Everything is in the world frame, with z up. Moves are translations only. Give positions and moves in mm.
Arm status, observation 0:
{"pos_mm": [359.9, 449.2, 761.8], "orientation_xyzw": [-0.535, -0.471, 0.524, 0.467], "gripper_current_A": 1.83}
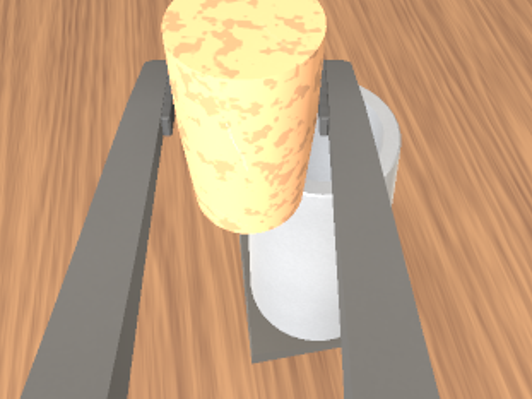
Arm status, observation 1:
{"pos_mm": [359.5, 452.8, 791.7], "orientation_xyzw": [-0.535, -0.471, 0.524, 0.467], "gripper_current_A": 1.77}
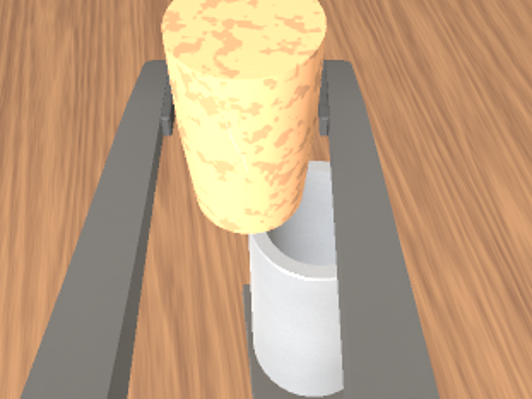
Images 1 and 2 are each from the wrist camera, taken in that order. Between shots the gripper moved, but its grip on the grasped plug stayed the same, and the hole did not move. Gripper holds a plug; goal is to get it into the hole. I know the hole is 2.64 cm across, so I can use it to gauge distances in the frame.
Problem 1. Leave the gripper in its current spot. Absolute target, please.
[359.5, 452.8, 791.7]
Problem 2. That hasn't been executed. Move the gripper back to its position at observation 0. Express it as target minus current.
[0.4, -3.6, -29.9]
